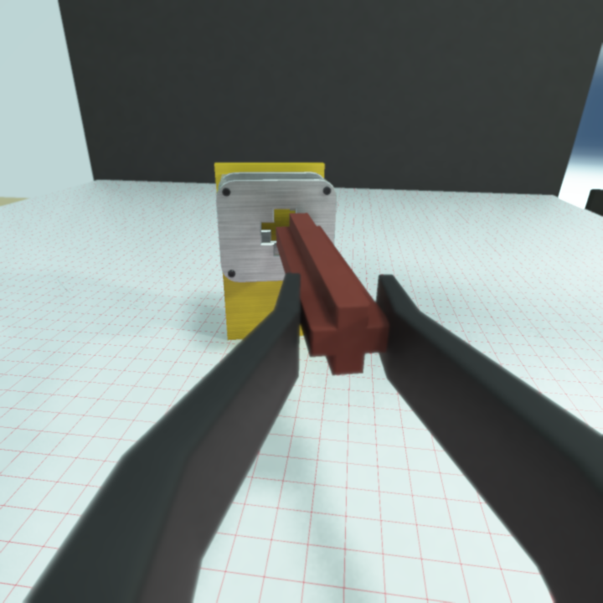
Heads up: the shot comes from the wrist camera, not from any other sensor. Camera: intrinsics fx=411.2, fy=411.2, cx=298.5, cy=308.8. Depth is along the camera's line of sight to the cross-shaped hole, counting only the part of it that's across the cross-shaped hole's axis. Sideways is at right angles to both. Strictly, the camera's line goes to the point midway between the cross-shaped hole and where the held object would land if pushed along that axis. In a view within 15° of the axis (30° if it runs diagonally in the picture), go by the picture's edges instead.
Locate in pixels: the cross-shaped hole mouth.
(284, 232)

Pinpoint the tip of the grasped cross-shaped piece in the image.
(298, 234)

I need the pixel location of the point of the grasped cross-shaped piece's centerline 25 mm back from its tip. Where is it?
(305, 249)

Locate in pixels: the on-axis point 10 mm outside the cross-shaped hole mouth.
(287, 238)

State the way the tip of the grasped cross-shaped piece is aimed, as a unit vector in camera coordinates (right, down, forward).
[-0.14, -0.43, 0.89]

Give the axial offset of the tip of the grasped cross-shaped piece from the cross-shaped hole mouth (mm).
7

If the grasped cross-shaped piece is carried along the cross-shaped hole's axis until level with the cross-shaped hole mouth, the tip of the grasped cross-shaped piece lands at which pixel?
(296, 231)

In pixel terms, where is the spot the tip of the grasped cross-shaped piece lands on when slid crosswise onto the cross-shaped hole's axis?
(286, 236)

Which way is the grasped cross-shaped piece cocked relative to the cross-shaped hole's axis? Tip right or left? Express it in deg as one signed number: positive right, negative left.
0

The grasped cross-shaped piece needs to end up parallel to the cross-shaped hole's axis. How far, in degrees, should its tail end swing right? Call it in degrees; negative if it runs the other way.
0

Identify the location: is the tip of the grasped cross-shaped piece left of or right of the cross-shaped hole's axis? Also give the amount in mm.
6 mm right

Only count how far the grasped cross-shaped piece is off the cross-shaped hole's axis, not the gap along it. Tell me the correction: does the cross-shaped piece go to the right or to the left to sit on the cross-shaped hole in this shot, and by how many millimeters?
To the left, 6 millimeters

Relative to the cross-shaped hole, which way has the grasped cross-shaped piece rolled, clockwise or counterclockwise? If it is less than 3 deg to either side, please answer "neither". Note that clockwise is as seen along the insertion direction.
neither
